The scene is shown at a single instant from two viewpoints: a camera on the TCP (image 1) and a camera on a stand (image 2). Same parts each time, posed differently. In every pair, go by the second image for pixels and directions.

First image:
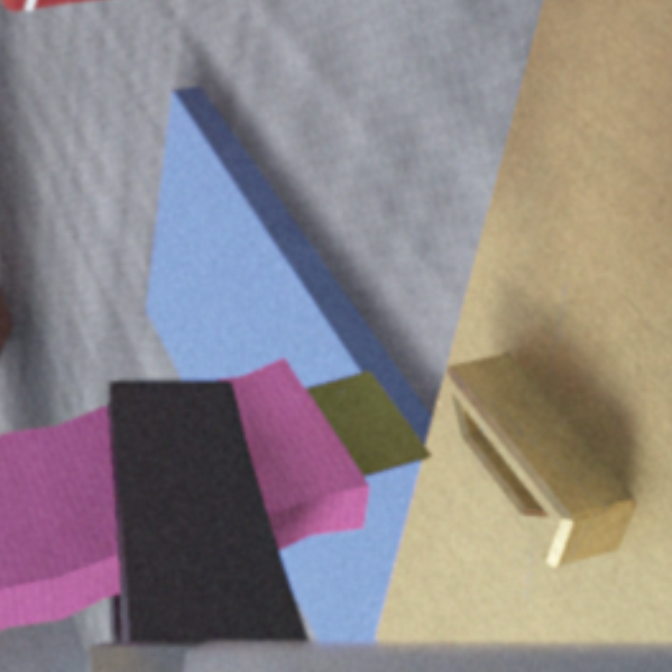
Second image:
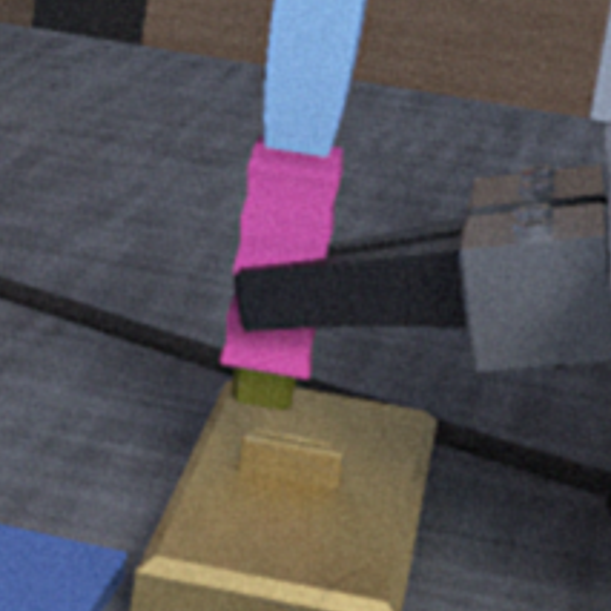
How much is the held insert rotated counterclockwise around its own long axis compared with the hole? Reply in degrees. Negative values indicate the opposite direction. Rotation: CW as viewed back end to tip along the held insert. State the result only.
0
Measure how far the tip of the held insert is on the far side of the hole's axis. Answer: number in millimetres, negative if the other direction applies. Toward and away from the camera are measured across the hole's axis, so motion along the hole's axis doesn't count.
0.4
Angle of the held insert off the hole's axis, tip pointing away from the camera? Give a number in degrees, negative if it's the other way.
4
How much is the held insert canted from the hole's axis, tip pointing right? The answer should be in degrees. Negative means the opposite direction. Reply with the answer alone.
0
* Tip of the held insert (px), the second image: (260, 405)
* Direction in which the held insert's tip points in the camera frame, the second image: [-0.09, 0.94, 0.34]

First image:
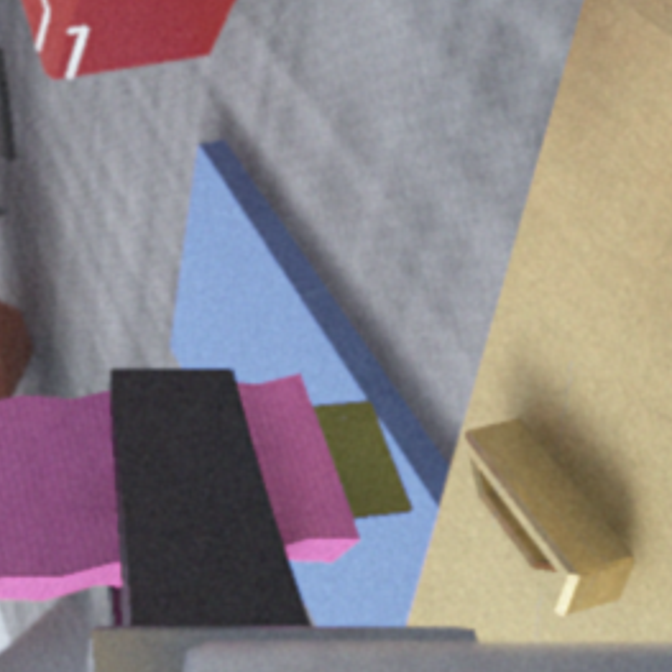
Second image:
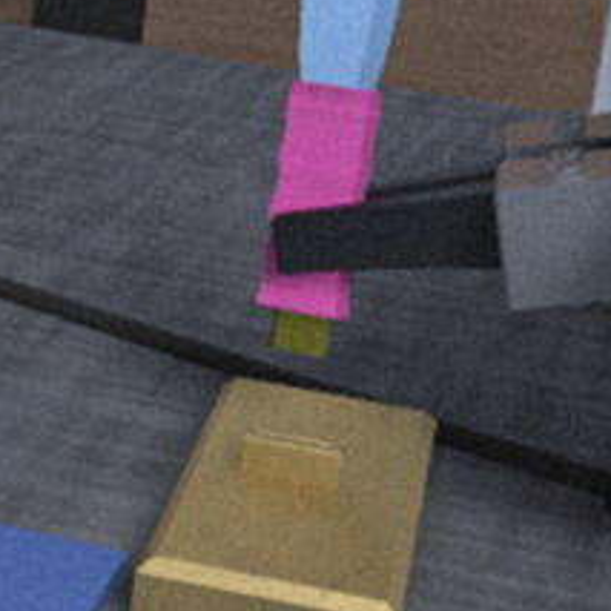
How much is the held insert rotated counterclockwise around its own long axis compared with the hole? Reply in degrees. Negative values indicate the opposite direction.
-20
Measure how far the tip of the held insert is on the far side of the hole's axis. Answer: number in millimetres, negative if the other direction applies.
7.3
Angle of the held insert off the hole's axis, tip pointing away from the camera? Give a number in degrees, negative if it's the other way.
-10
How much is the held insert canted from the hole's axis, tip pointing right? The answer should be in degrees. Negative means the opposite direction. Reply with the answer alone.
0
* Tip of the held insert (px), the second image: (295, 351)
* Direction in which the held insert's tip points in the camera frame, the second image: [-0.14, 0.98, 0.12]

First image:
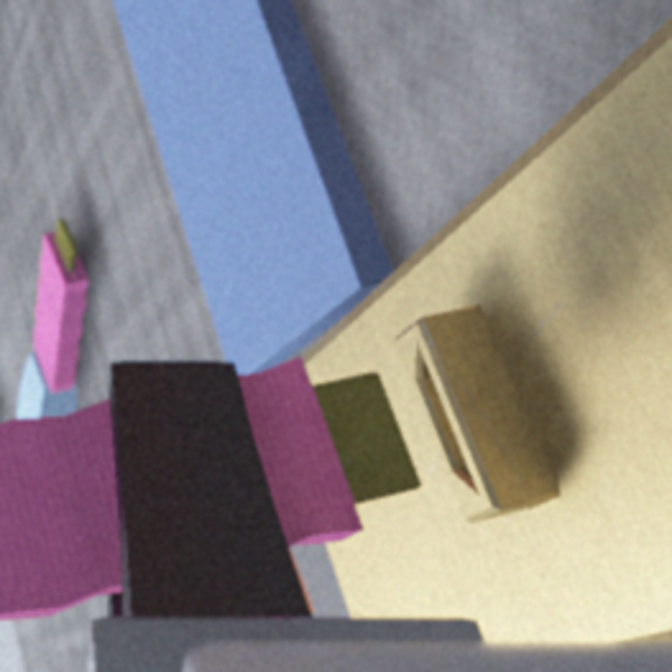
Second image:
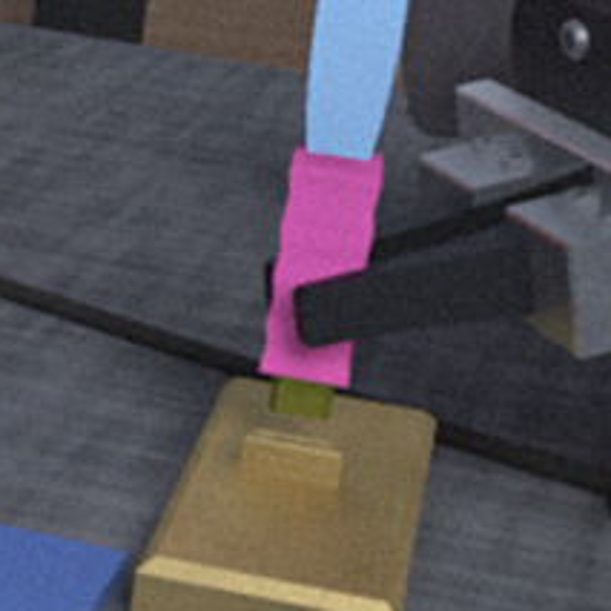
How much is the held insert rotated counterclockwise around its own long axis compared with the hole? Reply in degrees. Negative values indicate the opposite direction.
0
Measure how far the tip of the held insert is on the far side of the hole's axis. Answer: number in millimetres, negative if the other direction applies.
0.2
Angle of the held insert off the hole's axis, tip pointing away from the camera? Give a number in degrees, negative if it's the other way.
0
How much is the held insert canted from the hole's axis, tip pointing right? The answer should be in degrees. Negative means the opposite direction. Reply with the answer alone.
0
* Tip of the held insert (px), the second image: (298, 415)
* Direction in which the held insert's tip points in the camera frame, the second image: [-0.10, 0.95, 0.28]

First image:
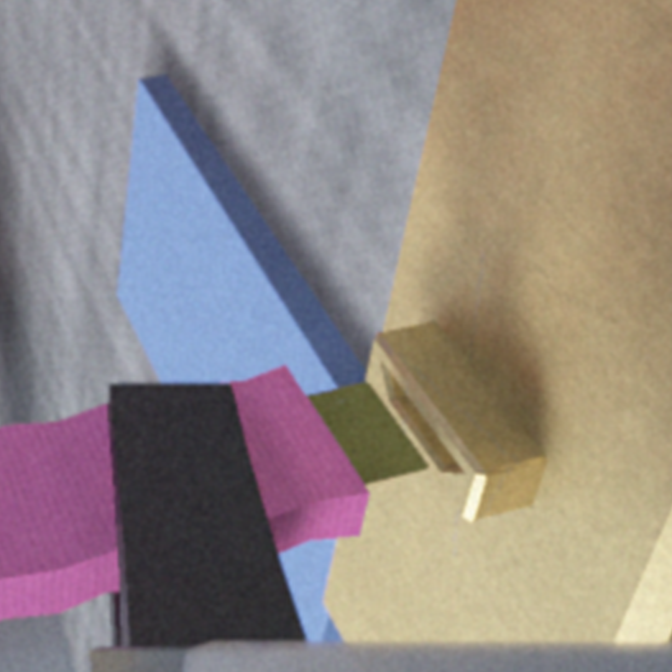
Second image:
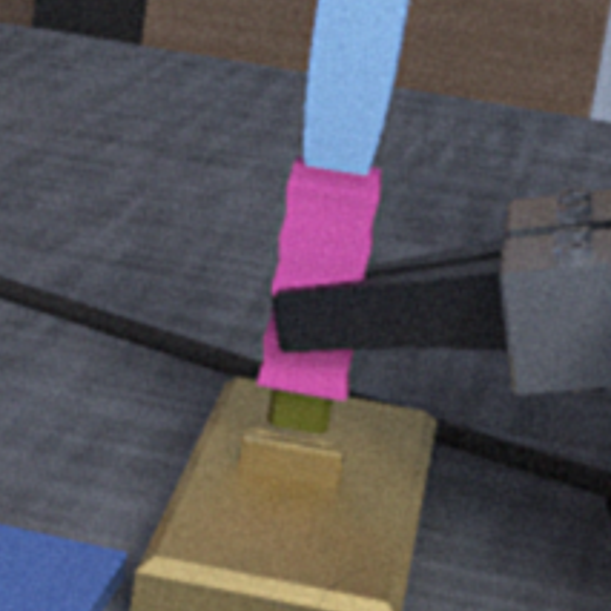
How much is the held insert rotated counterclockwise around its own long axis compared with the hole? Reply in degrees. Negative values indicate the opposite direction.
0
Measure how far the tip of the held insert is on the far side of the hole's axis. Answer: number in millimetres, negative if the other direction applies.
0.0
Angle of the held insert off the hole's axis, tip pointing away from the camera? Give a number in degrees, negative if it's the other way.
0
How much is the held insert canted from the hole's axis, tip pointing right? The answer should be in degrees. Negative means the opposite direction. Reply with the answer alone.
0
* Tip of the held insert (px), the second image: (296, 429)
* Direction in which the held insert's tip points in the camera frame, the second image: [-0.10, 0.96, 0.28]
